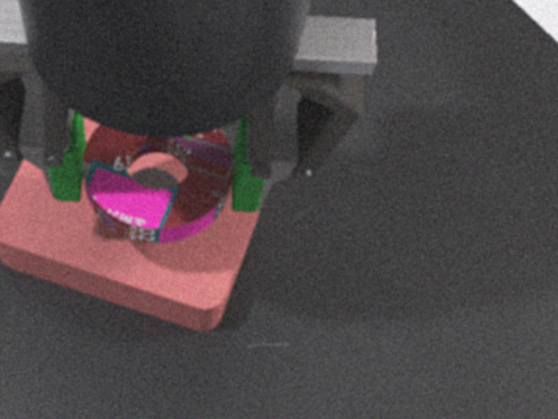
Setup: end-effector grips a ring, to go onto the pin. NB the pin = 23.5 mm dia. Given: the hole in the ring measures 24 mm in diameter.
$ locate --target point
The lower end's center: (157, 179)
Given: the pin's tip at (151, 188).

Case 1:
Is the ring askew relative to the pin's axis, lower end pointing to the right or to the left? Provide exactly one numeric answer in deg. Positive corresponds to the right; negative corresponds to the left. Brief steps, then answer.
Lower end at (157, 179)
10 mm back along its center line: (158, 164)
If it were straight, that would be at (158, 163)
The difference has a component of 0.1 px to the right
At about 2.66 px/mm, that's 0.1 / 2.66 = 0.0 mm
Its upper end leans asin(0.0 / 10) = 0° that way
=> 0

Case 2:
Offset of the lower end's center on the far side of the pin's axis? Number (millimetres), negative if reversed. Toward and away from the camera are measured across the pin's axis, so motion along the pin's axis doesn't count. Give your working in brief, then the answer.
Lower end at (157, 179), pin at (151, 188)
Gap along the axis ≈ 6.7 mm
Pushed straight on, it lands at (157, 189)
Its miss has a component of 0.0 px nearer to the camera
Scale that way ≈ 2.13 px/mm
Offset = 0.0 / 2.13 = 0.0 mm
=> 0.0

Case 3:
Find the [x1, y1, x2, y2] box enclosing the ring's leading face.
[84, 119, 230, 243]

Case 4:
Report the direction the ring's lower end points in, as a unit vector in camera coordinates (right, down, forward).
[-0.01, 0.38, 0.93]

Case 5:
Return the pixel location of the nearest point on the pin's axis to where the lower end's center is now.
(151, 179)
